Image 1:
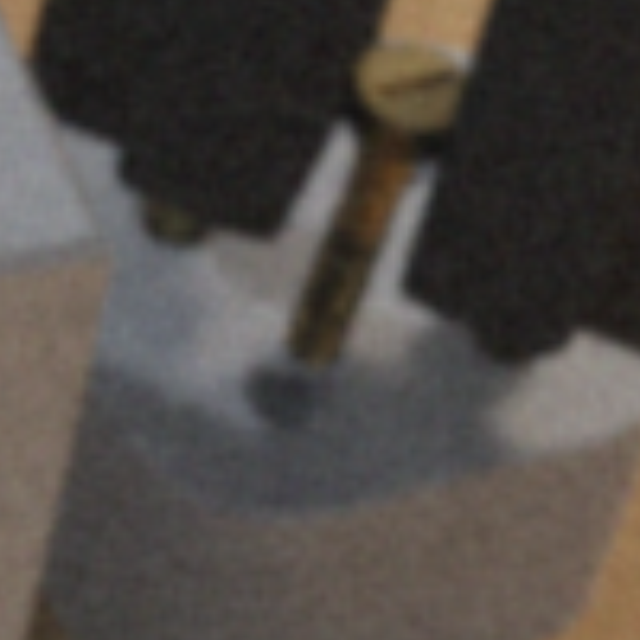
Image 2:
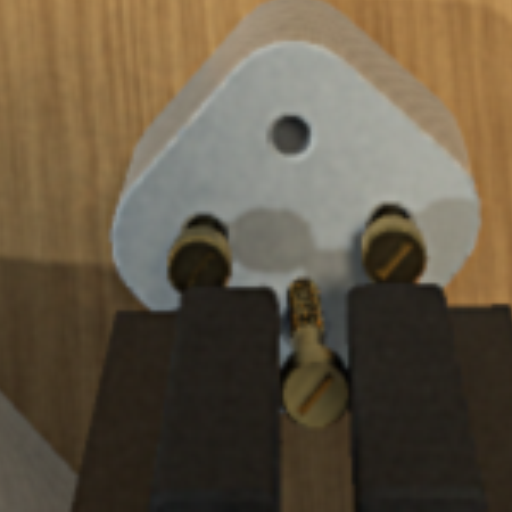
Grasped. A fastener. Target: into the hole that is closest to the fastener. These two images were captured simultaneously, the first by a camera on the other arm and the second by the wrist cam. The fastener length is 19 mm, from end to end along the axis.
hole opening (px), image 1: (288,392)
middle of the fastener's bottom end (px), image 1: (311,346)
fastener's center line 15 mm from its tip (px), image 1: (394,137)
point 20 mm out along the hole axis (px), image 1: (373,100)
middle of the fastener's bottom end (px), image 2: (302,292)
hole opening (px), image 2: (303,325)
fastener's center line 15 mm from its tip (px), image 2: (312,372)
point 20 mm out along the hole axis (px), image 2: (302,441)
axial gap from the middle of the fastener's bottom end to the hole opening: 0.2 mm
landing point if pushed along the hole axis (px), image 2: (302,291)
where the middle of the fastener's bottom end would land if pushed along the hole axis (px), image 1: (311,349)

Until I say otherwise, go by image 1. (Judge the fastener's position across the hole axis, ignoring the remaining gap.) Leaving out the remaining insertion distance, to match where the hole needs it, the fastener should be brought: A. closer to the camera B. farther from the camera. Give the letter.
A

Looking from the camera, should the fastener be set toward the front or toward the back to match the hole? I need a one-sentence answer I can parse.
It should be set toward the front.

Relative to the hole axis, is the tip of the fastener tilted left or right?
left

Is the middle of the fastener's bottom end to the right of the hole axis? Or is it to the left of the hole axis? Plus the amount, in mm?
right, 0.4 mm
